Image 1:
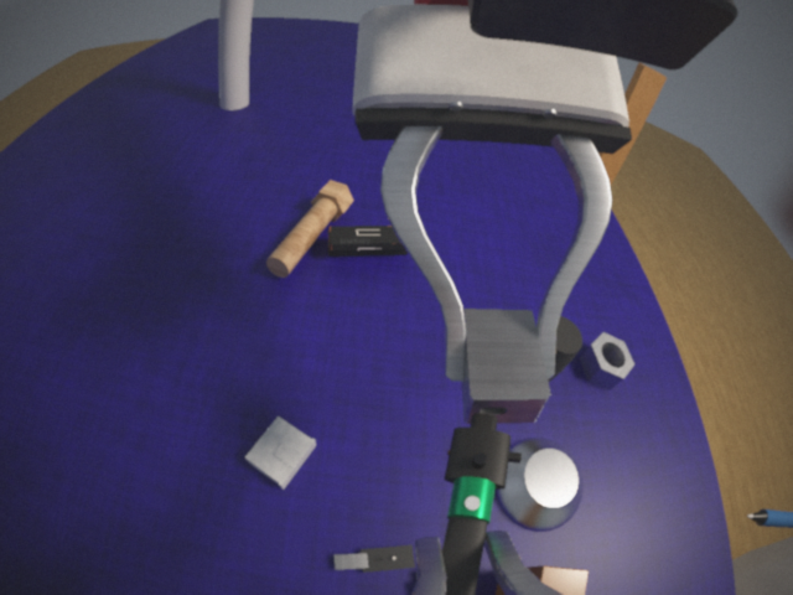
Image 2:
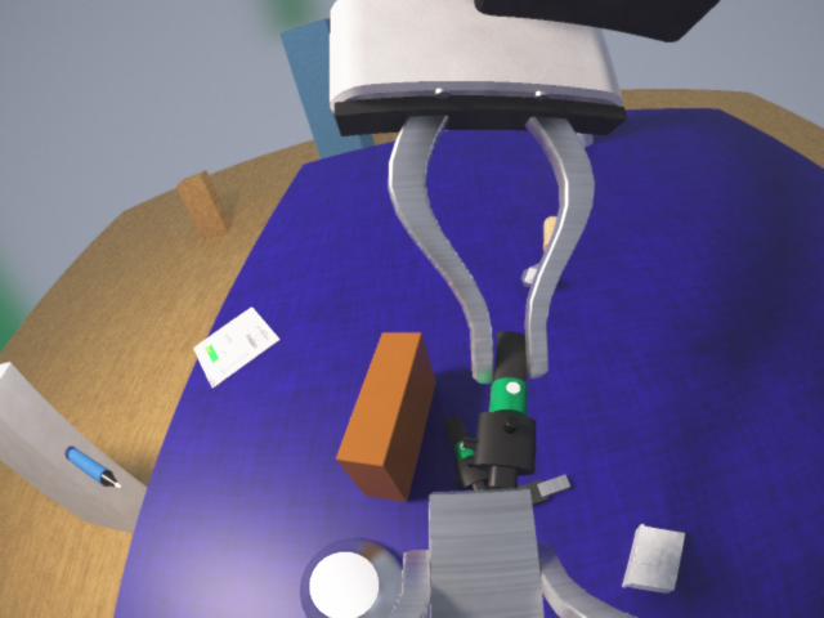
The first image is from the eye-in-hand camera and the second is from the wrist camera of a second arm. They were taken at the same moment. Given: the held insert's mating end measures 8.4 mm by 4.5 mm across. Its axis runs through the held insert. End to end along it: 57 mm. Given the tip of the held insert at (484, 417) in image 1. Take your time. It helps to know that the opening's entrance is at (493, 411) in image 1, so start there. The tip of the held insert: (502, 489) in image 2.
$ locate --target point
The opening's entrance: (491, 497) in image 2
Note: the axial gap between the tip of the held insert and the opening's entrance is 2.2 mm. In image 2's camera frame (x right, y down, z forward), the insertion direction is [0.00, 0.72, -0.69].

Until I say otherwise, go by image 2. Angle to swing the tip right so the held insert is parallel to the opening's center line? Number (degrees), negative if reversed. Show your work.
Tip at (502, 489)
50 mm back along its center line: (511, 349)
If it were straight, that would be at (485, 349)
The difference has a component of 26.5 px right
At about 2.89 px/mm, that's 26.5 / 2.89 = 9.2 mm
Its back end leans asin(9.2 / 50) = 11° that way, so its tip points left
Answer: 11
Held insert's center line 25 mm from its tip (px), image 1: (473, 490)
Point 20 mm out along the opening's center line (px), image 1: (498, 468)
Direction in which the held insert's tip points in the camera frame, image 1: [0.24, -0.68, 0.69]
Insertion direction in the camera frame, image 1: [0.05, -0.70, 0.71]
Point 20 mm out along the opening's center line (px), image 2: (485, 433)
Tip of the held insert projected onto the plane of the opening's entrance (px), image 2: (503, 496)
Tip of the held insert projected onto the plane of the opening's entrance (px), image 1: (484, 411)

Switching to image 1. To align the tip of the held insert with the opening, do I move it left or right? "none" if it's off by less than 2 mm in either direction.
Right
